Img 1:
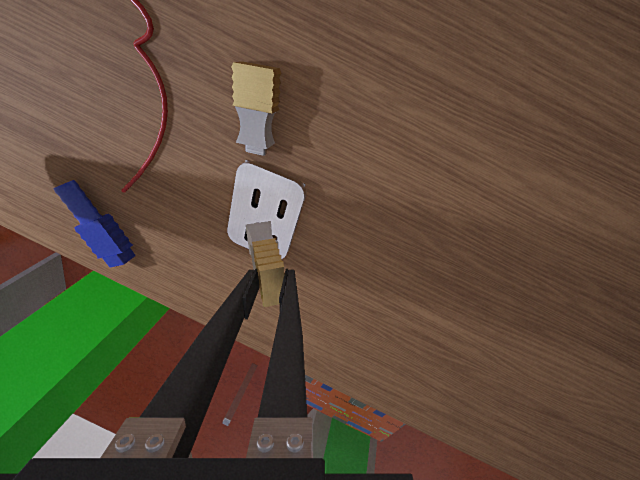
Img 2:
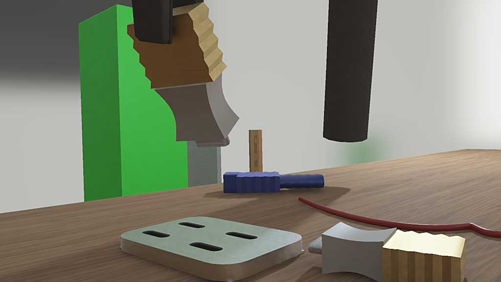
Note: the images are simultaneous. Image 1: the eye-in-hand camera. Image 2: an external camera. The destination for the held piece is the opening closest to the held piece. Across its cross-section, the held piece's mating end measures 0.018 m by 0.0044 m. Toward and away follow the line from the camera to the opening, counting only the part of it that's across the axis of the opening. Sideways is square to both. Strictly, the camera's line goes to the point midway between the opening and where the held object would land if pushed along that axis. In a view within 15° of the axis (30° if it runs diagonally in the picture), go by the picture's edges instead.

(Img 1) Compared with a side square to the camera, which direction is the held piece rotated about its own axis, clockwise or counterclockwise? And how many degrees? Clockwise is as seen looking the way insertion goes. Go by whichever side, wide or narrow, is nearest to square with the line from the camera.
Clockwise, 7°
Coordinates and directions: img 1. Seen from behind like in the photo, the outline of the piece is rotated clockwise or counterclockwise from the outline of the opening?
counterclockwise
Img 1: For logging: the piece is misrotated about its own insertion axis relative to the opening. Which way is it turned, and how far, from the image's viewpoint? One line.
counterclockwise 17 degrees
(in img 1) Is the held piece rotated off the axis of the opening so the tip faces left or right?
Left
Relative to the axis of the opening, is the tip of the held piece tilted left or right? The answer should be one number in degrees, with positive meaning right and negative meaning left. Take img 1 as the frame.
-26
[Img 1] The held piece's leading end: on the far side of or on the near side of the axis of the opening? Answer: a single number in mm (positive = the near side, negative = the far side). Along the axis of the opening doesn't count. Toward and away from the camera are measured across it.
4.3
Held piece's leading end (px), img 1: x=258, y=231
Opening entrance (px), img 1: x=281, y=209
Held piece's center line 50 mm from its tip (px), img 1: x=269, y=273
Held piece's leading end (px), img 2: x=213, y=144
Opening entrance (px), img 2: x=205, y=246
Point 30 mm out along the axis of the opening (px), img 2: x=204, y=185
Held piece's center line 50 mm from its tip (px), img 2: x=176, y=45
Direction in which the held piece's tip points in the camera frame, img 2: [0.26, 0.83, 0.49]
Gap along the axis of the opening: 49.7 mm
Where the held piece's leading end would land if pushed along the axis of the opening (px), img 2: x=215, y=247
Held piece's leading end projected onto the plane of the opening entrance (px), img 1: x=281, y=203
